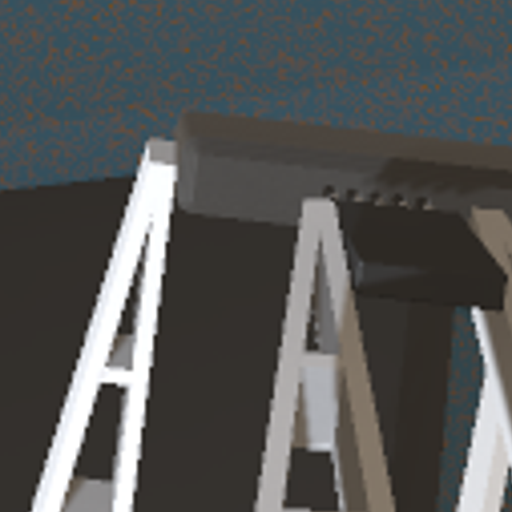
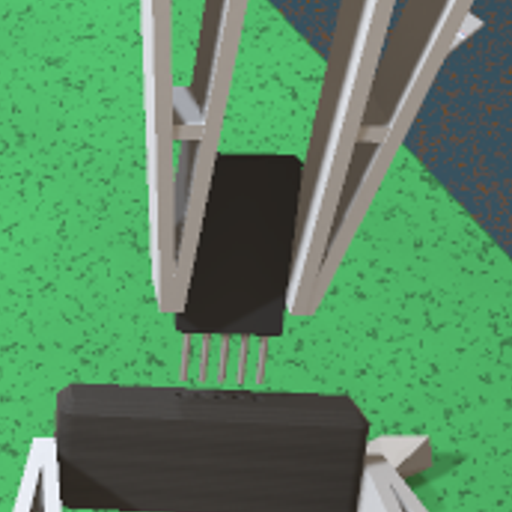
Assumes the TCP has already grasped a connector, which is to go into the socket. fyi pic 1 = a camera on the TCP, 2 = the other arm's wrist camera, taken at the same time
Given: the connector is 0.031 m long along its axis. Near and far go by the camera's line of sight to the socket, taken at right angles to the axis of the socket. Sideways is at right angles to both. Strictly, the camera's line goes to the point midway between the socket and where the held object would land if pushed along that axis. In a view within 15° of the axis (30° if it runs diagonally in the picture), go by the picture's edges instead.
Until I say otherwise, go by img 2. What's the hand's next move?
It's lined up and straight, so guide it straight in.
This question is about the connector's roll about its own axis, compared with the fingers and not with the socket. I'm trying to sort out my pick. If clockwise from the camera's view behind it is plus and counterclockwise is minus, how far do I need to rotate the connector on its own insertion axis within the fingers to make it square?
-4°
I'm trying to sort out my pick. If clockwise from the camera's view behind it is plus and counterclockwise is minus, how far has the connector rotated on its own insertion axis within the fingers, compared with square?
4°
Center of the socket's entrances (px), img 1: (376, 197)
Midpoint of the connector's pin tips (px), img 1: (380, 203)
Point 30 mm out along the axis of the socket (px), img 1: (423, 274)
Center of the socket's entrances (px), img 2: (218, 396)
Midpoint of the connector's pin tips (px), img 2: (221, 381)
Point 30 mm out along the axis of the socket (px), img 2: (242, 182)
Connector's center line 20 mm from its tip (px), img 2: (236, 240)
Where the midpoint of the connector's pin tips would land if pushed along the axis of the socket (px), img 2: (219, 396)
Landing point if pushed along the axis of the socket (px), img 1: (377, 198)
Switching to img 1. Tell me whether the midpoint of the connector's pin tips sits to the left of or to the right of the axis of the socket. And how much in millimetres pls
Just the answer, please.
0 mm
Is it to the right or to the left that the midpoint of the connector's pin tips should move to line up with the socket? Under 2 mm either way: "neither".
neither
